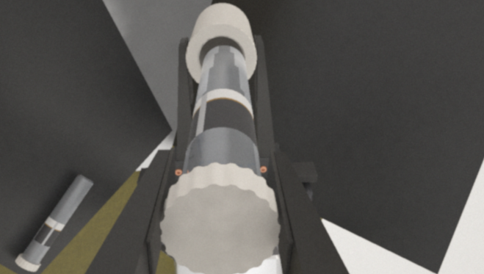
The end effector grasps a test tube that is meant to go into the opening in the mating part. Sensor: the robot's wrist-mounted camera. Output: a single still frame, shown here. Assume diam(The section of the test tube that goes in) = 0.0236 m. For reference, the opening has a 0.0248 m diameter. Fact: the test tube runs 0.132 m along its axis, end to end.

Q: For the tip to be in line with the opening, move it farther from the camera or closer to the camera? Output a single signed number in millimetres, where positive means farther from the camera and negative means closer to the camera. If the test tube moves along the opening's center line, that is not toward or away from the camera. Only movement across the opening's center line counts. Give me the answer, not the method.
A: -3

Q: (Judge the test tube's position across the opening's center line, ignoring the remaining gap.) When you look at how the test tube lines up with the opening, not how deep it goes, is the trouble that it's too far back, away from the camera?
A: Yes

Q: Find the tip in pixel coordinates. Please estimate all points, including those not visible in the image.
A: [224, 65]

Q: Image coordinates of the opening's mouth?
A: [221, 59]

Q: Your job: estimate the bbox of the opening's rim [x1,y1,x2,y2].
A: [199, 36, 243, 80]

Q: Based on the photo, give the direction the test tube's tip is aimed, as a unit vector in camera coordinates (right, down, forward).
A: [-0.02, -0.45, 0.89]

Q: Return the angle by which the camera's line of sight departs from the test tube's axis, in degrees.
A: 18°

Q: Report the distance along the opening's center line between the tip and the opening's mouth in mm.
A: 1 mm

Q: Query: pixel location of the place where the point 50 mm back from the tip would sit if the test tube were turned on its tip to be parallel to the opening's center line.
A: [223, 101]

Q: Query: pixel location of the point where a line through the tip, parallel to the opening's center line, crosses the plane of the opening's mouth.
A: [224, 65]
